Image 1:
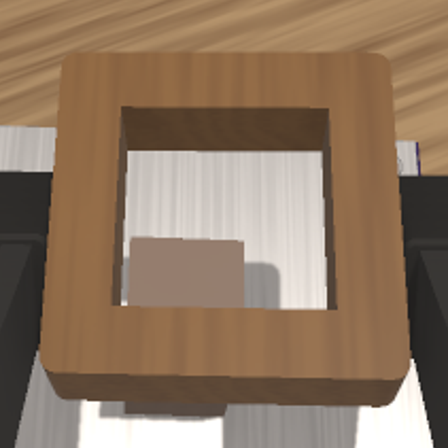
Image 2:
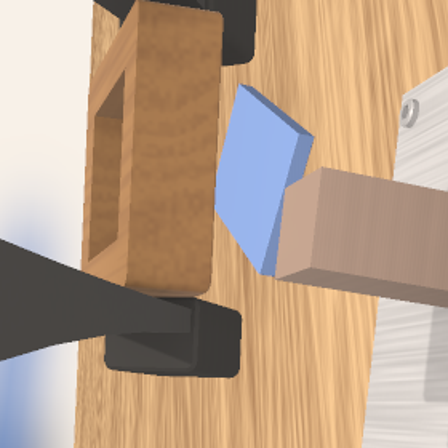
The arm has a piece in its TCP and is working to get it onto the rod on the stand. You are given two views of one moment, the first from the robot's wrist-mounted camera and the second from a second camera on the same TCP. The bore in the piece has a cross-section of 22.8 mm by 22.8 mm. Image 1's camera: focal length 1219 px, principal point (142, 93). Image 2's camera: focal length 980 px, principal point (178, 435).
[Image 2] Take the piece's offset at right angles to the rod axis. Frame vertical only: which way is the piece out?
Toward the top
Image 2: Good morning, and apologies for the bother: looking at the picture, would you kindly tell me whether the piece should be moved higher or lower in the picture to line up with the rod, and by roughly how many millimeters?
Lower, by 3.4 mm
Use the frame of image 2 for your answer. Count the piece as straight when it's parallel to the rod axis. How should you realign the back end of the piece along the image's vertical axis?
Tilt it up
